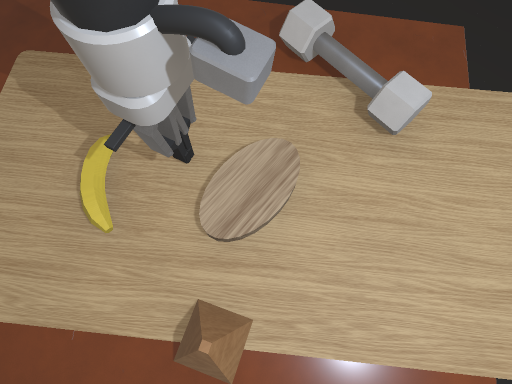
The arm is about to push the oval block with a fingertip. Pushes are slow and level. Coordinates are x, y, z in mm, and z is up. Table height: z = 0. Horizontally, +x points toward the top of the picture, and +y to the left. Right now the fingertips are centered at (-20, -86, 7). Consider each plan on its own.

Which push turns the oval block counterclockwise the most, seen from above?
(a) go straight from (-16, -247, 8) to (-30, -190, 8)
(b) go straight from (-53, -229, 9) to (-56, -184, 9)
(a)

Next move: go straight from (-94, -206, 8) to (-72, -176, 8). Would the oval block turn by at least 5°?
No

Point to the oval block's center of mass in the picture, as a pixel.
(251, 188)

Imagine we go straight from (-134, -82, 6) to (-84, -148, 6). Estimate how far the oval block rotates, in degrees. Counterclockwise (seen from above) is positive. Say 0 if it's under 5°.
10

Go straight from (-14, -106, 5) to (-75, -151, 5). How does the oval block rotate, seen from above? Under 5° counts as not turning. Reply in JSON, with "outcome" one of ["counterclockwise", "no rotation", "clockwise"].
{"outcome": "counterclockwise"}

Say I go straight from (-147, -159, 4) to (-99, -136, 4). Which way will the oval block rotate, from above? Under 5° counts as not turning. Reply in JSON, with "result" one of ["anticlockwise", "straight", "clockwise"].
{"result": "clockwise"}

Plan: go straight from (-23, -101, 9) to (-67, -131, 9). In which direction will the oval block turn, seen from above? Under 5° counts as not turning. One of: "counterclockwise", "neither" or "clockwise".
counterclockwise

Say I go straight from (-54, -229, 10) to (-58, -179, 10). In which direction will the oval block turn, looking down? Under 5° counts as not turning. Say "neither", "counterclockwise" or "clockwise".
neither

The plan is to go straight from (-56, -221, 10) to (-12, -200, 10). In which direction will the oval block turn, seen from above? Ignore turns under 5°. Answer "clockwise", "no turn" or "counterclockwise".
counterclockwise

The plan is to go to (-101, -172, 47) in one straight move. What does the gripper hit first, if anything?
Nothing

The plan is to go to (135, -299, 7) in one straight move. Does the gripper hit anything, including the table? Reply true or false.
true

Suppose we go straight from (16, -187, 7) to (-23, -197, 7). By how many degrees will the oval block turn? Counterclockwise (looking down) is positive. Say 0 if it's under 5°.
-17

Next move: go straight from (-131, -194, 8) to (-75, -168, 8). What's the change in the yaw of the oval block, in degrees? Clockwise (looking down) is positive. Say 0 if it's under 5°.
0

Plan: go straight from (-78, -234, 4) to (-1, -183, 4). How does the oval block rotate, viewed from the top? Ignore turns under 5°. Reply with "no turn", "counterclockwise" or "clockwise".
counterclockwise
